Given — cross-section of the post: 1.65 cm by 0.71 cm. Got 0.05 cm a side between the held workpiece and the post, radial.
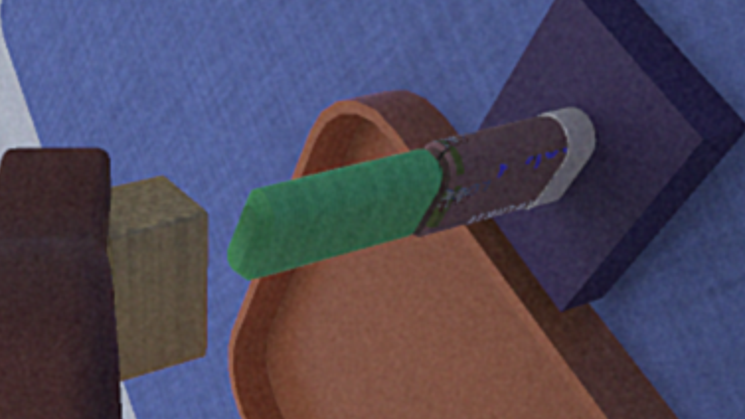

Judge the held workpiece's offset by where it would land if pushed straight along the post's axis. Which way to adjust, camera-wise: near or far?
Far.

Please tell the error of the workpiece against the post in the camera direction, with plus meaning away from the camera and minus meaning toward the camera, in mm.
-1 mm

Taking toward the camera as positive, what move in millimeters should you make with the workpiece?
-1 mm

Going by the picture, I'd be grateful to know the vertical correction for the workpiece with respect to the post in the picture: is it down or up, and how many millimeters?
Up, 2 mm

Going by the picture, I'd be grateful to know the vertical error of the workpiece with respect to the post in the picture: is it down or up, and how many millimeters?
Down, 2 mm

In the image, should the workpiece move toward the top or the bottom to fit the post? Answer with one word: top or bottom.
top

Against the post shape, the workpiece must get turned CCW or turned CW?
CW

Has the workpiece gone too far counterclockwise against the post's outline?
Yes
